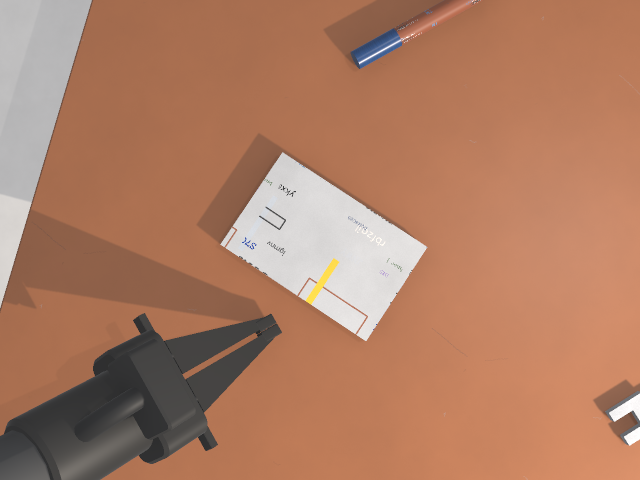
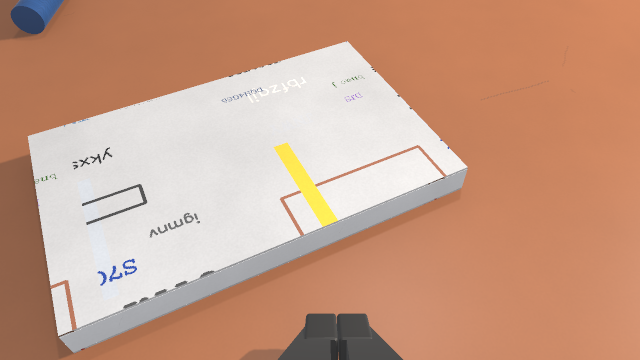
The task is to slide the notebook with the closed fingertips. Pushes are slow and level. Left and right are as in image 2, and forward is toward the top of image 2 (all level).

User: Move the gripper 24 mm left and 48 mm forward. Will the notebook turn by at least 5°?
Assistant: No.
